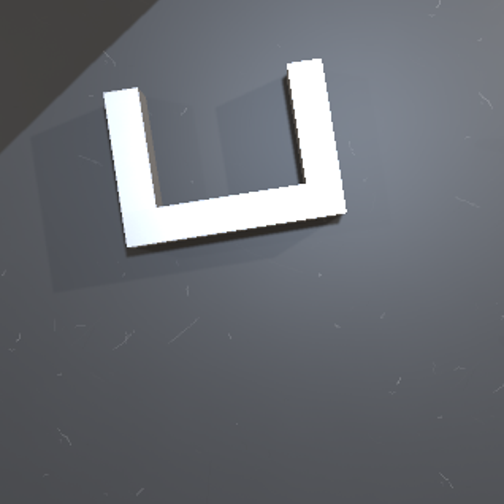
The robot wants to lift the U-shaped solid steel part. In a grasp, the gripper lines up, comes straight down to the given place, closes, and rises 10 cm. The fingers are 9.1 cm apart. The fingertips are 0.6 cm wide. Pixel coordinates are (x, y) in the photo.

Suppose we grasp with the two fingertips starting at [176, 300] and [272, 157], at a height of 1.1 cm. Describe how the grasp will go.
It swings in the fingers, since they grip too far from its center of mass.
